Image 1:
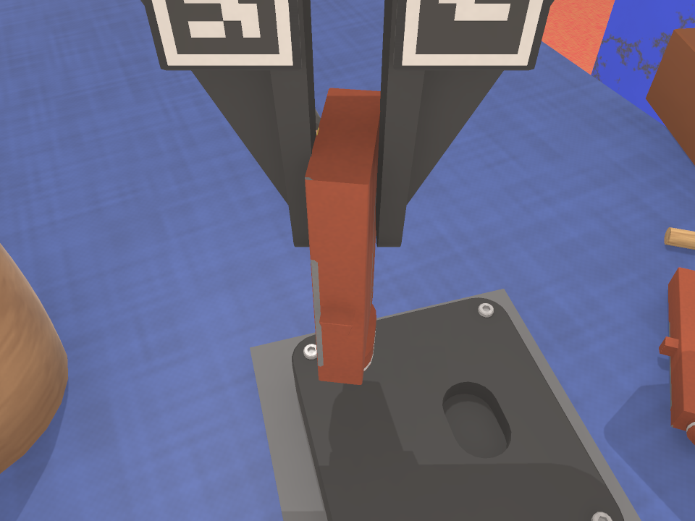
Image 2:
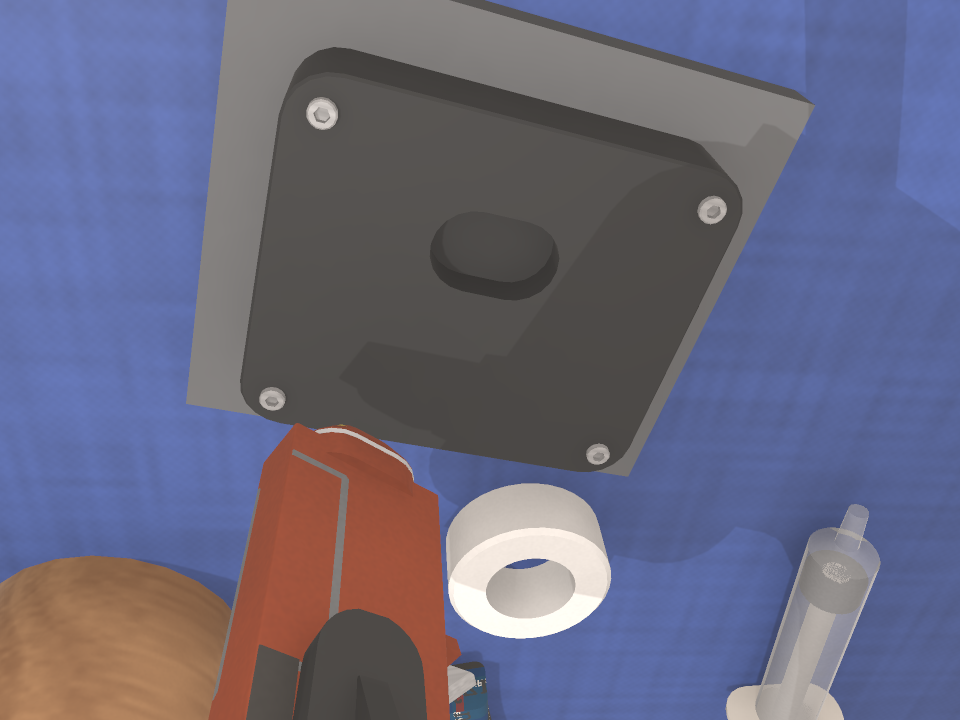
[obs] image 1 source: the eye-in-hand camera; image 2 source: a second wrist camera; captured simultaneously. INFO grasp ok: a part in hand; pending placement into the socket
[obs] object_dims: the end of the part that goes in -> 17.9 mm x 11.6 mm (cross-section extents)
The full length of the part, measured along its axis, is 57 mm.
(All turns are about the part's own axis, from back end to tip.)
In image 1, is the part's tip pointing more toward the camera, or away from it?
away
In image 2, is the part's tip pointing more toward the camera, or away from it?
away
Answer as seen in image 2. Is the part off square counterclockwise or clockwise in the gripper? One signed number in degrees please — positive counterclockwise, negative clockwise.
-7
